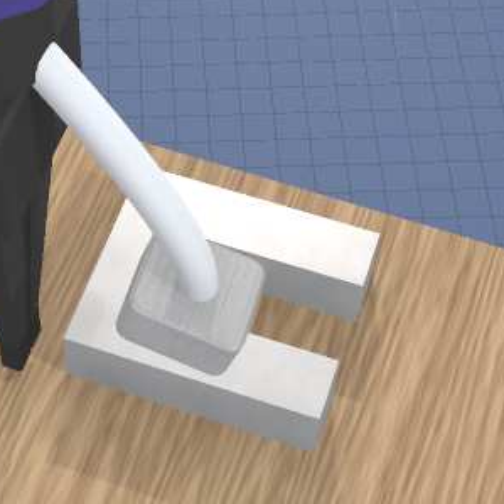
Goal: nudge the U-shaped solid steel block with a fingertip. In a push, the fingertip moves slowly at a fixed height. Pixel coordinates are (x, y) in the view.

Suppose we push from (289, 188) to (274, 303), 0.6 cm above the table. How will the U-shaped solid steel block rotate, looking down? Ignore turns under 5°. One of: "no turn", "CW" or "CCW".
CW

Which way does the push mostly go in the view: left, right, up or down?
down
